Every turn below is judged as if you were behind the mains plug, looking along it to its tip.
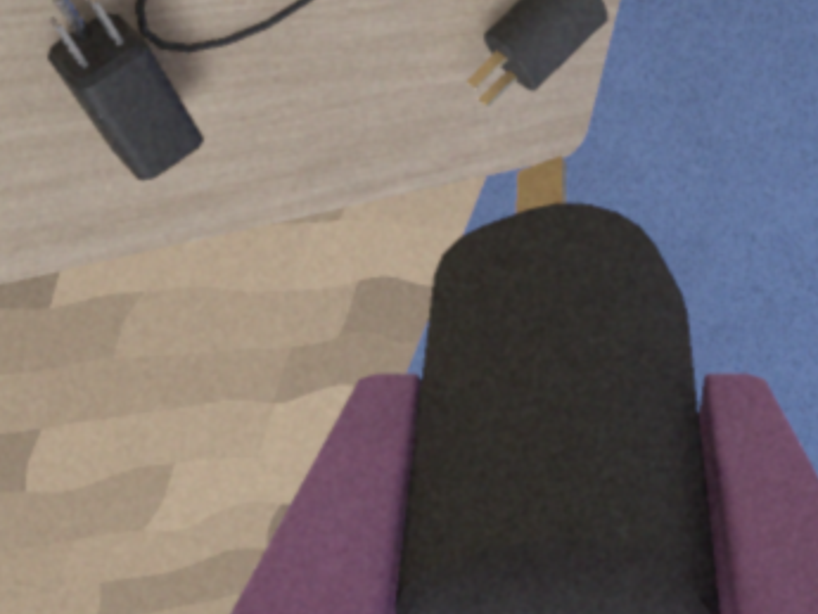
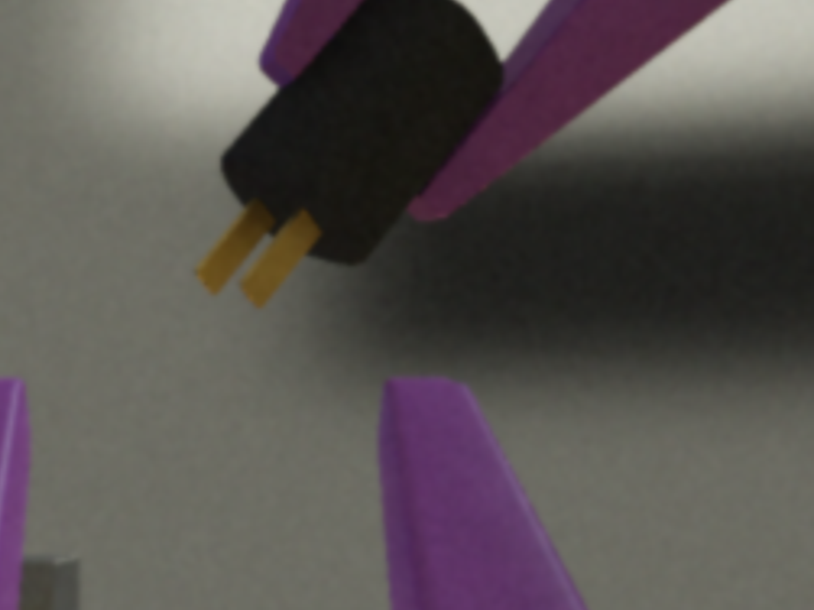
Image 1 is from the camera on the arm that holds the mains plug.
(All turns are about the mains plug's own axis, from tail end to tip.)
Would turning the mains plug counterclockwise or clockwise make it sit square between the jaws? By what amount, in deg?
clockwise, 25°
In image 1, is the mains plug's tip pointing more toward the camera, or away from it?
away
